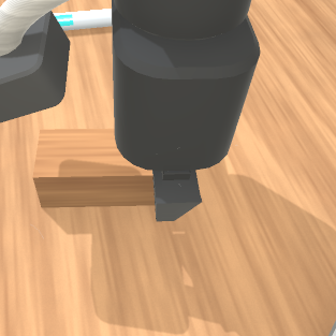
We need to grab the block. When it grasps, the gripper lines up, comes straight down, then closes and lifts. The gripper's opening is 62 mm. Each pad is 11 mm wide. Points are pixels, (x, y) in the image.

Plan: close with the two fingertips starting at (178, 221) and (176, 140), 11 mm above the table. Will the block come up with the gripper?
No
